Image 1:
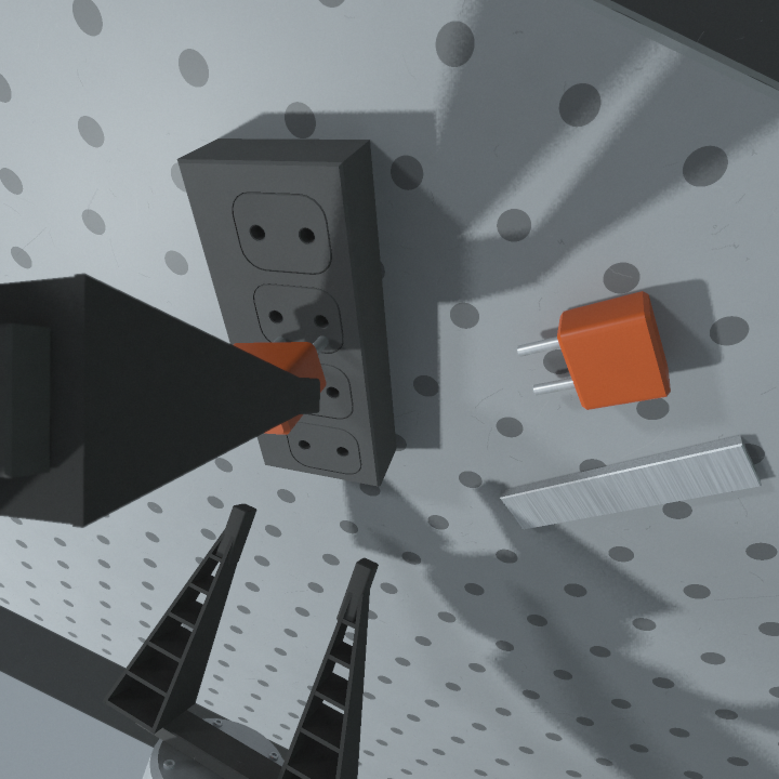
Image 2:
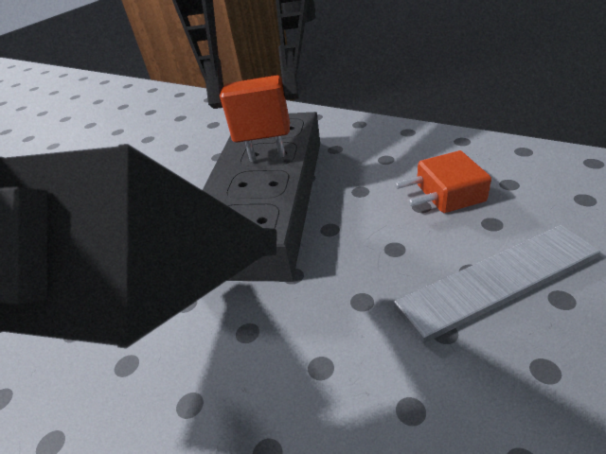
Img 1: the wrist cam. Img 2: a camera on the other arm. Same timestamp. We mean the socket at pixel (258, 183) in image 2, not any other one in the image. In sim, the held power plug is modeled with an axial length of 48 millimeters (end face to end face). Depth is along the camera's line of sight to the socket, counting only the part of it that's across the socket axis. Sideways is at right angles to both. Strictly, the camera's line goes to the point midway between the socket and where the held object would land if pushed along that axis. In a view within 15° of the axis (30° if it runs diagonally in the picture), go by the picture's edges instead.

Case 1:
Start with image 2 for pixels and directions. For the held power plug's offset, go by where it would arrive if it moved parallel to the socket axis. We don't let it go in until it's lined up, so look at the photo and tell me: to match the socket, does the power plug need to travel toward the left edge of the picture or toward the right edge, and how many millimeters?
Toward the left edge, 9 mm

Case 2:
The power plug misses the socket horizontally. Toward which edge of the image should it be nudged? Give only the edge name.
left

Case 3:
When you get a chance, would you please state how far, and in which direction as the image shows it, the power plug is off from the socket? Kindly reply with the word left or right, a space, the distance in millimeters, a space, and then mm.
right 9 mm

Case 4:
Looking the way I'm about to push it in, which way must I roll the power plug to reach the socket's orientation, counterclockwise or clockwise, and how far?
Clockwise, 9°.

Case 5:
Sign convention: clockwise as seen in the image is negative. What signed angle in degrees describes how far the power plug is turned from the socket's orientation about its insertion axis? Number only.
9

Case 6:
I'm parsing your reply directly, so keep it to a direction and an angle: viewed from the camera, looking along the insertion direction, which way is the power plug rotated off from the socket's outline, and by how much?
counterclockwise 9°

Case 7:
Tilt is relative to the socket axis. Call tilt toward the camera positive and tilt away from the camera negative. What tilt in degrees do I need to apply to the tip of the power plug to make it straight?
-4°

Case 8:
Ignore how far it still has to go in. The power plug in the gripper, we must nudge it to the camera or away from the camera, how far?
To the camera, 24 mm.

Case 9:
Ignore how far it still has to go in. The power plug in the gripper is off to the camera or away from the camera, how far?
Away from the camera, 24 mm.

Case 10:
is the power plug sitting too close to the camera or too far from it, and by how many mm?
too far from the camera, 24 mm
